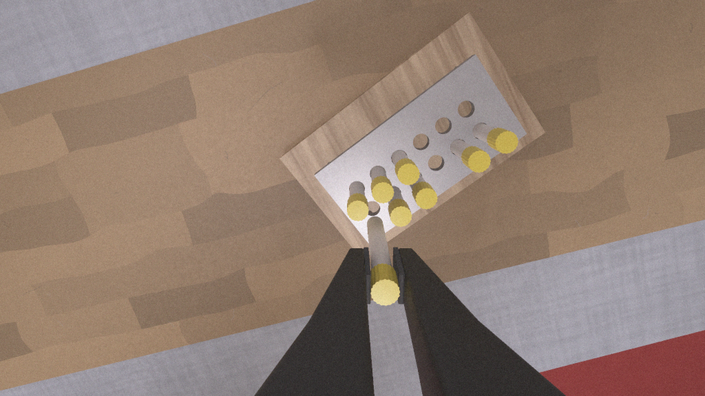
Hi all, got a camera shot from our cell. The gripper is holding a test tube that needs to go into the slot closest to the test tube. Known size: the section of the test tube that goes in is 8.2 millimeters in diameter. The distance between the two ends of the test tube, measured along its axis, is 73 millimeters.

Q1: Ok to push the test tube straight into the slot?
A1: Yes. It's lined up and straight, so slide it straight in.

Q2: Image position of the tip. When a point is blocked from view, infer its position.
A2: (374, 223)

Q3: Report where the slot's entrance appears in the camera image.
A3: (372, 208)

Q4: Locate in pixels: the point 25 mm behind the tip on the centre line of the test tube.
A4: (377, 241)

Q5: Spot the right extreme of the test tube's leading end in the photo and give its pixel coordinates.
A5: (381, 222)

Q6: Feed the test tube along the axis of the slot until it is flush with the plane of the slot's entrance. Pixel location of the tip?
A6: (372, 208)

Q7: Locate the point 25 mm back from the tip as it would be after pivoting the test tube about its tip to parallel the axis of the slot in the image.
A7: (377, 241)
